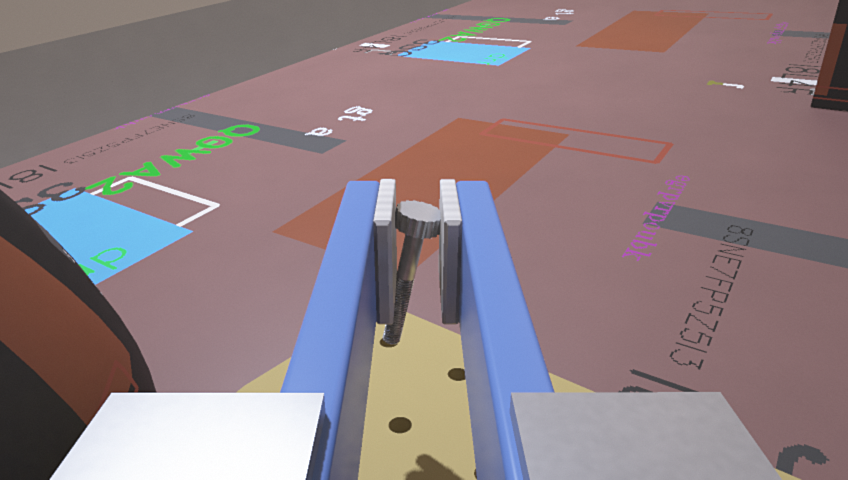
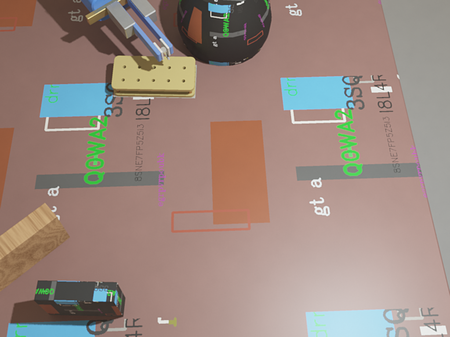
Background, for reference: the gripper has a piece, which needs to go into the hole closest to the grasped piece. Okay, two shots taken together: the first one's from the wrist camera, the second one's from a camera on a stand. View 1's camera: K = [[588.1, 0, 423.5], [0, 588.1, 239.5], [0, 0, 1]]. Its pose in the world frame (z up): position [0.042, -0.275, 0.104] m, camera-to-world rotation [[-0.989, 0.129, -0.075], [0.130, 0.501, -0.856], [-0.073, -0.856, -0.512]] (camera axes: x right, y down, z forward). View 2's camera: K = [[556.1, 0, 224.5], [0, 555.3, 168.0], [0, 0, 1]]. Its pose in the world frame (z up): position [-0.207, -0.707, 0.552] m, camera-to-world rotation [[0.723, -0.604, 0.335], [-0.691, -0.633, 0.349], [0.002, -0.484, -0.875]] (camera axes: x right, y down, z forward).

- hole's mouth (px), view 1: (400, 424)
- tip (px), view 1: (391, 339)
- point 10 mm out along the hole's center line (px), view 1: (399, 379)
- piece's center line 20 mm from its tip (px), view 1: (415, 231)
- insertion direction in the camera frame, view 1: [-0.01, 0.91, 0.42]
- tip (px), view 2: (168, 58)
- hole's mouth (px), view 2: (169, 67)
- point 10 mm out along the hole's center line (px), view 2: (168, 63)
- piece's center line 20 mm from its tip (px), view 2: (164, 51)
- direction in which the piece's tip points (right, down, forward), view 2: [0.17, 0.26, 0.95]
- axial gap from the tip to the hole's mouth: 18.1 mm
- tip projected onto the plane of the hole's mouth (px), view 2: (170, 67)
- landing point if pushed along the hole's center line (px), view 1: (393, 424)
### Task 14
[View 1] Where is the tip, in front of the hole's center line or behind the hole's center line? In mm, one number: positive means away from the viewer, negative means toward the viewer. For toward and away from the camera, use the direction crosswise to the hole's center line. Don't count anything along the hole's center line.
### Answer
0.2
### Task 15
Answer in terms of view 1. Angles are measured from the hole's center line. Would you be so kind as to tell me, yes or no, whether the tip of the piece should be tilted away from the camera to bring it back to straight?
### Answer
No
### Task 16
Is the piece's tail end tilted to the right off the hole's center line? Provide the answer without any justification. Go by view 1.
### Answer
yes
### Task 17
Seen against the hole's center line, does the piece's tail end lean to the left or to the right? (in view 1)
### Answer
right
